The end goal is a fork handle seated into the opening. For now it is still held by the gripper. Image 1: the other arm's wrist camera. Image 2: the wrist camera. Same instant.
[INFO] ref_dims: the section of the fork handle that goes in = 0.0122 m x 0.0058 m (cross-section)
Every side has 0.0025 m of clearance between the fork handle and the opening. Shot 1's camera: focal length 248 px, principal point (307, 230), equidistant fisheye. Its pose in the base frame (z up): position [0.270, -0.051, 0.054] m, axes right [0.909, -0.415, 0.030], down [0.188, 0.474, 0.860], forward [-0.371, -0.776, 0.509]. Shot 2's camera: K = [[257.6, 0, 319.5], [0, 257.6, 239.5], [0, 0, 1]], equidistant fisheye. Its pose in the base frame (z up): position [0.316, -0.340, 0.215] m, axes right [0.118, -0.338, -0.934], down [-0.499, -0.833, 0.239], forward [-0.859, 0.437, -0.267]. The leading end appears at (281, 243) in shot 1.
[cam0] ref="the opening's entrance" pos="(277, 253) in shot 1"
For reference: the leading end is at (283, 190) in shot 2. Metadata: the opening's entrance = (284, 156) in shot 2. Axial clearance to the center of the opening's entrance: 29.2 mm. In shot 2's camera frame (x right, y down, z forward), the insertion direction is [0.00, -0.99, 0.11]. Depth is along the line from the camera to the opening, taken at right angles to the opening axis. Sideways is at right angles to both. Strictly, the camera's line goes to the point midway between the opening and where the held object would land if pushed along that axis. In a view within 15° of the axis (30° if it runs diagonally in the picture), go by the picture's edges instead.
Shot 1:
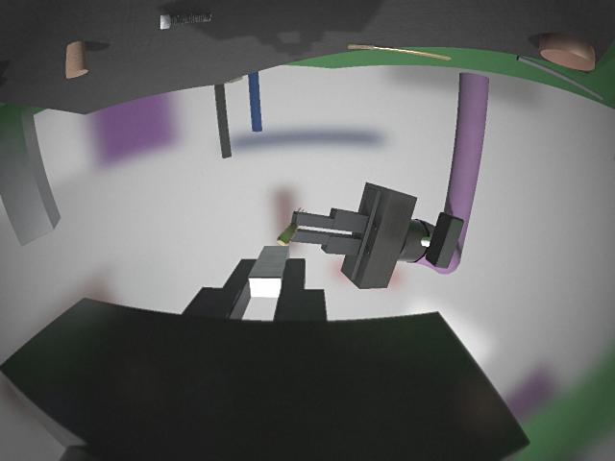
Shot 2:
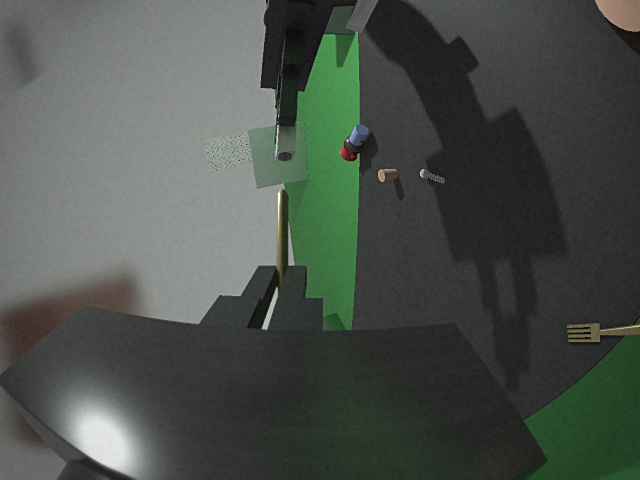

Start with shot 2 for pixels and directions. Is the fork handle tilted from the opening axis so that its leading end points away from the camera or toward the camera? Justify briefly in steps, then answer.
If it were straight, the fork handle would be seen about 73° from end-on
It's seen about 66° from end-on
Its tail end leans 73 - 66 = 7° toward the camera, so its leading end points away from the camera
Answer: away
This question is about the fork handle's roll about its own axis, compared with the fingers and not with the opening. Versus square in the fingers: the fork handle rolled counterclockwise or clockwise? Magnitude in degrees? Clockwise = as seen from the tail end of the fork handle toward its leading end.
counterclockwise, 19 degrees
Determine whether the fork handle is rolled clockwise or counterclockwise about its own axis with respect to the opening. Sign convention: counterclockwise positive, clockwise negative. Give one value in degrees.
33
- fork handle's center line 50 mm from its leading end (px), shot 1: (291, 229)
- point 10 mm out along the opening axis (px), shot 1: (278, 249)
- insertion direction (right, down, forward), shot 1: [-0.01, 0.26, -0.96]
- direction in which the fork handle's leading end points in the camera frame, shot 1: [-0.13, 0.26, -0.96]
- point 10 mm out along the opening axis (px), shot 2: (284, 168)
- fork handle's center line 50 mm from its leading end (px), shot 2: (282, 255)
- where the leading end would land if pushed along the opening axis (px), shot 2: (284, 156)
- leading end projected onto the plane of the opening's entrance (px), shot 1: (277, 254)
